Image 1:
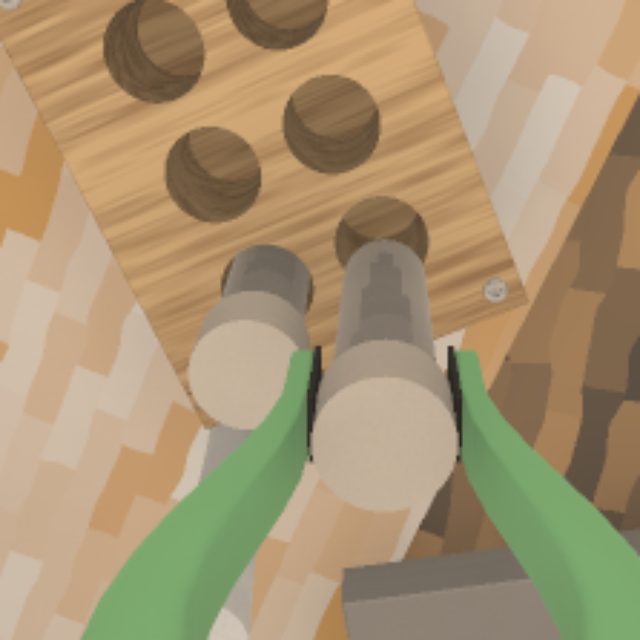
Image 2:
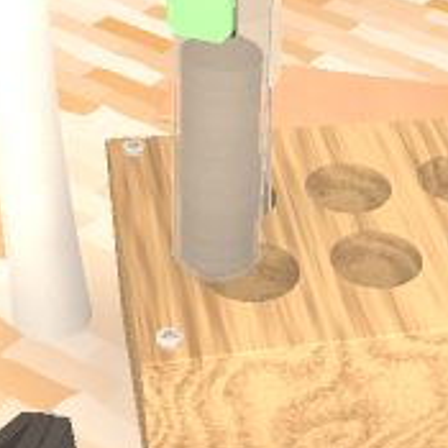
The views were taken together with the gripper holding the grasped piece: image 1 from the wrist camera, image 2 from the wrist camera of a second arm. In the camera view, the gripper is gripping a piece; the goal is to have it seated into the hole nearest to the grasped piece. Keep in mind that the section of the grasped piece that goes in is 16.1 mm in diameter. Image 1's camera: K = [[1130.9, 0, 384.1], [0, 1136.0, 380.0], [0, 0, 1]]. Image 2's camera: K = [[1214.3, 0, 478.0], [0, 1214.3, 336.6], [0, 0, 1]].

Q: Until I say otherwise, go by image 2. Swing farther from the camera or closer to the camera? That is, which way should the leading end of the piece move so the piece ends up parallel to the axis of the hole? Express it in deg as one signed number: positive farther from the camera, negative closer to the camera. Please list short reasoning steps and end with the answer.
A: If it were straight, the piece would be seen about 52° from end-on
It's seen about 52° from end-on
Its back end leans 52 - 52 = 0°
Answer: 0

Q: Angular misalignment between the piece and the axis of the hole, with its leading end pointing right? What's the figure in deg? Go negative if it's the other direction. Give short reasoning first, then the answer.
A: Leading end at (216, 259)
30 mm back along its center line: (220, 124)
If it were straight, that would be at (213, 125)
The difference has a component of 7.0 px right
At about 5.83 px/mm, that's 7.0 / 5.83 = 1.2 mm
Its back end leans asin(1.2 / 30) = 2° that way, so its leading end points left
Answer: -2
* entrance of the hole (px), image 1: (381, 242)
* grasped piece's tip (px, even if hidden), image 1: (384, 278)
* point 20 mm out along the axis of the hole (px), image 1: (384, 274)
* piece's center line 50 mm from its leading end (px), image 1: (384, 367)
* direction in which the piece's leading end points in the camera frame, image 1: [0.00, -0.36, 0.93]
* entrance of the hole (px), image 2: (251, 271)
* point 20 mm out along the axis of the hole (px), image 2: (251, 185)
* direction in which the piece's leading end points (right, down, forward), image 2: [-0.16, 0.75, 0.64]
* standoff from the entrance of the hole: 2.0 mm
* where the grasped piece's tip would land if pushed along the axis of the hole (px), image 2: (217, 267)
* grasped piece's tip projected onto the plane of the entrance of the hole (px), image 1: (384, 275)
